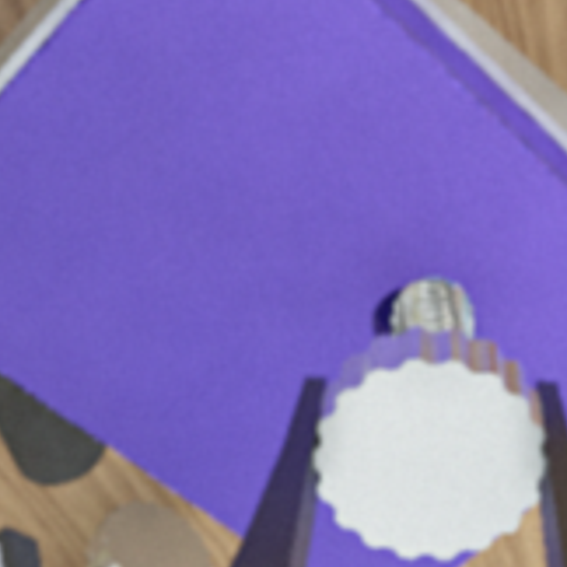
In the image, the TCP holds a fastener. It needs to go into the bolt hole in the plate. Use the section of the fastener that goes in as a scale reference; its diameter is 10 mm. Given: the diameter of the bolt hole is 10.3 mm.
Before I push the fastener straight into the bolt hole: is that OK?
Not yet. Tilt the fastener's back end 4.2 deg right and 2.7 deg away from the camera, pivoting on its tip. Move the fastener 3 mm left and 2 mm away from the camera. Then push it straight in.
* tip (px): (433, 310)
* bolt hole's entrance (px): (411, 321)
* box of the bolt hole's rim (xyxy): [371, 286, 450, 356]
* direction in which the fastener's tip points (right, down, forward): [-0.01, -0.42, 0.91]
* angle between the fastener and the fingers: 0.0 deg
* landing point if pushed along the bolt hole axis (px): (432, 305)
